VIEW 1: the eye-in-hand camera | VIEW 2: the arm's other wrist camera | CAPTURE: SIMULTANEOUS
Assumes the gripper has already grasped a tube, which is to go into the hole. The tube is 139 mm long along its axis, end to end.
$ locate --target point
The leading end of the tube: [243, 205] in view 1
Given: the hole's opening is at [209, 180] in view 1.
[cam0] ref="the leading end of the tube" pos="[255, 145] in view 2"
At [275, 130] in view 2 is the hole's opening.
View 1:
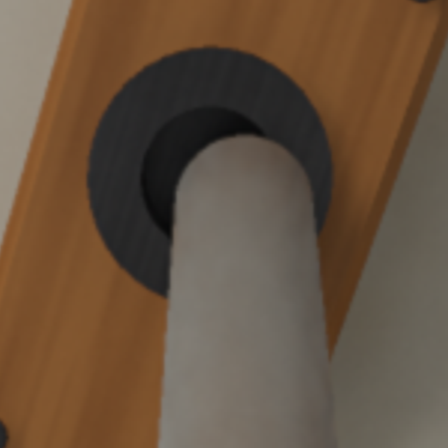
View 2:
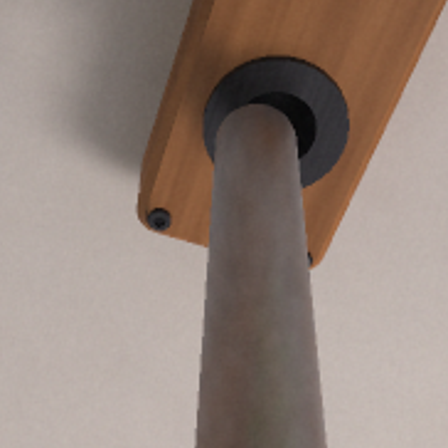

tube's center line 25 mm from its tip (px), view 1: [245, 279]
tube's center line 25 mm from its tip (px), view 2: [256, 190]
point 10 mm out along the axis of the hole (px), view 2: [276, 156]
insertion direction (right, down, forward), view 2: [0.03, -0.76, 0.65]
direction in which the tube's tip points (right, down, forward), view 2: [0.03, -0.59, 0.81]
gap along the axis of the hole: 0.9 cm
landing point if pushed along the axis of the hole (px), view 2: [255, 120]
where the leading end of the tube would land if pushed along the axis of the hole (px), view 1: [242, 199]
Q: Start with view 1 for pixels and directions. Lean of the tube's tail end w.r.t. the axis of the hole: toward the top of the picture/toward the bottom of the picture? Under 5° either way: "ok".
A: down
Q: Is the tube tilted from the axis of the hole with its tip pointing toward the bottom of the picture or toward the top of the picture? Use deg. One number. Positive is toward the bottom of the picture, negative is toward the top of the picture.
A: -13
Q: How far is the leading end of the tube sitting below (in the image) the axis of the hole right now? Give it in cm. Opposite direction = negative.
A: 0.2
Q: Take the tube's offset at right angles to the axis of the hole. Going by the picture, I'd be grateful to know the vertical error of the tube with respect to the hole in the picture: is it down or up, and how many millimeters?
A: Down, 2 mm
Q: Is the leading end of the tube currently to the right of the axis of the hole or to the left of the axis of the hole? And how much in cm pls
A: 0.4 cm right
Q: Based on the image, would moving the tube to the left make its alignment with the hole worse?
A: No
